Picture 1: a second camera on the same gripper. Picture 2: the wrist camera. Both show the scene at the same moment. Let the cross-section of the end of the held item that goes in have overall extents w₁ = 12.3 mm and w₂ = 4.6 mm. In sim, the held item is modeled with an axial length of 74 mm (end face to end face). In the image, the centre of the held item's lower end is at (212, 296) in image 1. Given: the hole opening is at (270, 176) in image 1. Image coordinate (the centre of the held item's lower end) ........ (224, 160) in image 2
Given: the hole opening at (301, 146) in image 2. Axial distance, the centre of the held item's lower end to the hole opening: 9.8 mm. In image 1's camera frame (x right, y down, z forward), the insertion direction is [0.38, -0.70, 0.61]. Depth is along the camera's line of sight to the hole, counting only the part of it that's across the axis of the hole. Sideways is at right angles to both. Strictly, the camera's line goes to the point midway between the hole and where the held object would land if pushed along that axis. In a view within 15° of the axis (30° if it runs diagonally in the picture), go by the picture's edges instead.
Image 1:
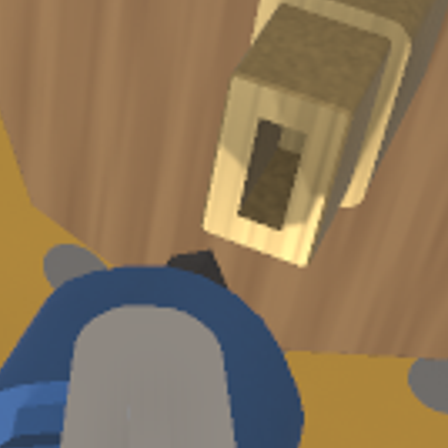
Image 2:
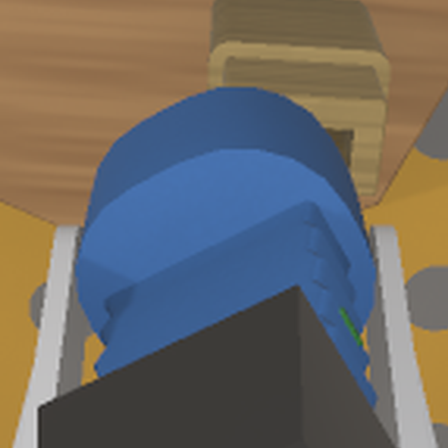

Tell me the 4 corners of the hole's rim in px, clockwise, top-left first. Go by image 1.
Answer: (259, 117), (306, 134), (281, 231), (237, 215)

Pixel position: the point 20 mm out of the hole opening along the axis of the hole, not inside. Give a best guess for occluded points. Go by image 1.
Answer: (204, 288)

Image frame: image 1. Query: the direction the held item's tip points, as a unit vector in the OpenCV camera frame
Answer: [0.35, -0.70, 0.62]

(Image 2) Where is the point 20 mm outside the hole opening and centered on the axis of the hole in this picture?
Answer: (311, 207)

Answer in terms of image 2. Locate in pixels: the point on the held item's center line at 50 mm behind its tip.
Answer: (228, 392)

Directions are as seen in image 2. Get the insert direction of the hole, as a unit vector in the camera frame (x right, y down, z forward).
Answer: [0.00, -0.47, 0.88]

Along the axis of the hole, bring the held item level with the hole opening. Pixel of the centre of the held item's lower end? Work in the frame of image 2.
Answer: (224, 132)

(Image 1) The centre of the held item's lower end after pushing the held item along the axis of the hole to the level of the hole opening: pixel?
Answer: (243, 244)

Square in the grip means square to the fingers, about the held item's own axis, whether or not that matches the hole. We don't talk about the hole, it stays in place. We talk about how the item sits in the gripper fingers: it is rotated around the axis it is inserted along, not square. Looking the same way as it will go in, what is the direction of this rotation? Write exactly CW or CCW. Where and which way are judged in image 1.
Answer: CCW

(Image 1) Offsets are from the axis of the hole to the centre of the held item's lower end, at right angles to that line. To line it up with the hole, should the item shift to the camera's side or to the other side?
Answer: the camera's side

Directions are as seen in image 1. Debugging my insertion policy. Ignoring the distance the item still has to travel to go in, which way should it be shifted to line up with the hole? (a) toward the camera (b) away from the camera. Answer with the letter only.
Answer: a

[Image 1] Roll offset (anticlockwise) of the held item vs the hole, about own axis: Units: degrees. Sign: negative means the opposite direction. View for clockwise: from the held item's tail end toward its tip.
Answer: +32

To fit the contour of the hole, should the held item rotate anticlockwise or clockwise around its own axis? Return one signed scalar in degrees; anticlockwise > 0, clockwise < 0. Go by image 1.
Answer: -32

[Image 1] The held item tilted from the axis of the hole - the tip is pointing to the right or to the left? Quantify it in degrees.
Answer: left, 2°

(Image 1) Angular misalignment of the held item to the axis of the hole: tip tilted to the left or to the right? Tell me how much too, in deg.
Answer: left, 2°

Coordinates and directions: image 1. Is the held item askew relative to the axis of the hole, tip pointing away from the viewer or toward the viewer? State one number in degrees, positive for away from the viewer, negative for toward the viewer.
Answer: +1

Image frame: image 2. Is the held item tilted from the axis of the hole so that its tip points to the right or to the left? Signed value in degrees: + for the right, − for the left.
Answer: 0
